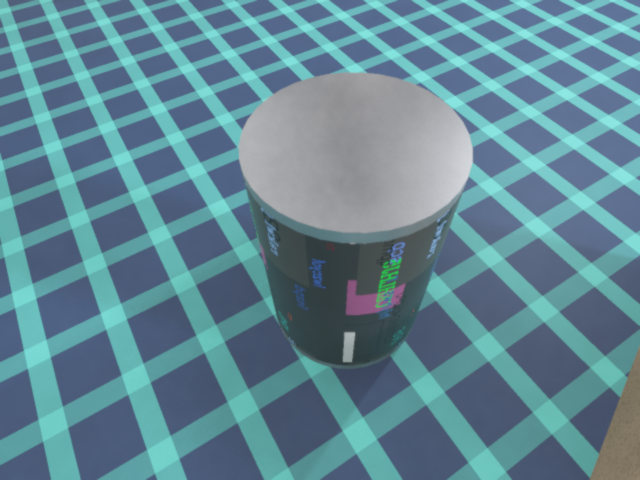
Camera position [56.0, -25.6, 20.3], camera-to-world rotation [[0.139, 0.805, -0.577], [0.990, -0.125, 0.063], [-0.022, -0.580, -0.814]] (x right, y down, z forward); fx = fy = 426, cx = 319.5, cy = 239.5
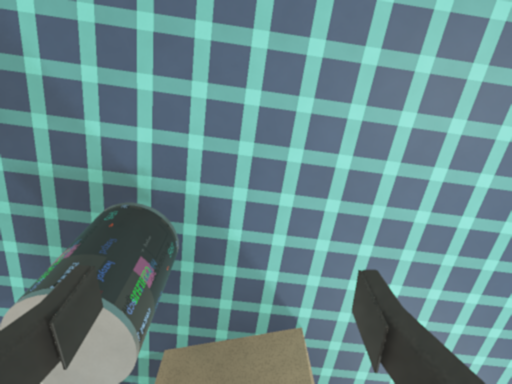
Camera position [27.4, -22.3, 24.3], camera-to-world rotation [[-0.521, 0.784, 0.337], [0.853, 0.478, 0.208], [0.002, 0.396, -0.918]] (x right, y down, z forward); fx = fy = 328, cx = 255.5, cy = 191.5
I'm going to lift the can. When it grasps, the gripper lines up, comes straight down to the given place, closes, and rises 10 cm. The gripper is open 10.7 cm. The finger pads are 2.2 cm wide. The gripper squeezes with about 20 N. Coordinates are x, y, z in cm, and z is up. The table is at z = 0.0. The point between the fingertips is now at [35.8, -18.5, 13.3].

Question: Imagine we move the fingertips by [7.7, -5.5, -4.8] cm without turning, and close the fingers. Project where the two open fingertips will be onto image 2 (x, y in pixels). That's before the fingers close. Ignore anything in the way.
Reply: [0, 283] and [180, 286]

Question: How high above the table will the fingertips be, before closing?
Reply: 8.5 cm

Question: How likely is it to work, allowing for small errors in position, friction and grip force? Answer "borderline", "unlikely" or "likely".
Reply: borderline
